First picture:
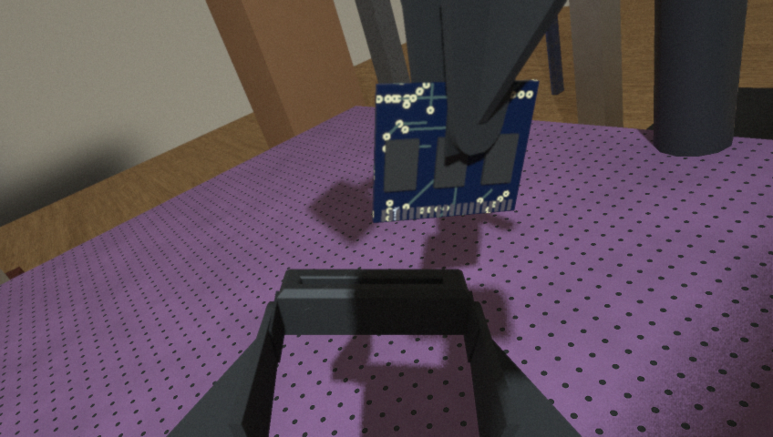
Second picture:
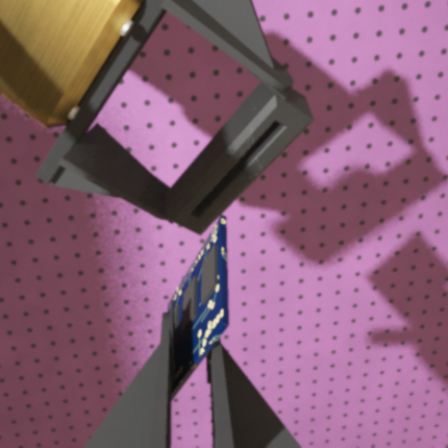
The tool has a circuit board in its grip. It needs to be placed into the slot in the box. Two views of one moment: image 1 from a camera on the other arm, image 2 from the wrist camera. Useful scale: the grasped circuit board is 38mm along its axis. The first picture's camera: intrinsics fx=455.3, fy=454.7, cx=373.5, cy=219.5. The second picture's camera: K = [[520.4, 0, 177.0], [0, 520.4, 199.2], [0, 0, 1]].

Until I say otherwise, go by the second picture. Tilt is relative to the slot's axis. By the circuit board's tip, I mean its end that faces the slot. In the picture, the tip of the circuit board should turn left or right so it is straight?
left
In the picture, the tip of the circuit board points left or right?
right
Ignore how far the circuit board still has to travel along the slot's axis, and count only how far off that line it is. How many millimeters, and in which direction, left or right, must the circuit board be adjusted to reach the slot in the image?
14.3 mm, right
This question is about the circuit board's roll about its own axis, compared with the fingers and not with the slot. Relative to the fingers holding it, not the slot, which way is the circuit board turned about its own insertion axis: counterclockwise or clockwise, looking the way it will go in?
Clockwise
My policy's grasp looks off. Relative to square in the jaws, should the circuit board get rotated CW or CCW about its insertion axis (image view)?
CCW
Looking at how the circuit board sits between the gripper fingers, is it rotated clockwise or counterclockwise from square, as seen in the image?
Clockwise
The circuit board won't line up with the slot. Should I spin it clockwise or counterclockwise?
Spin it 12.9° clockwise.
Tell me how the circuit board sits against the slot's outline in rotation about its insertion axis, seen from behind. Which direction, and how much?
Counterclockwise, 12.9 degrees
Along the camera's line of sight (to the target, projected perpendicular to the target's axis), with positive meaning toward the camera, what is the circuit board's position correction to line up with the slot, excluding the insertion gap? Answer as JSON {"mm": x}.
{"mm": 15.7}
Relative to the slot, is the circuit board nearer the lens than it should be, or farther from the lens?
Farther
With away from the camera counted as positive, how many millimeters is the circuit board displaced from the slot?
15.7 mm
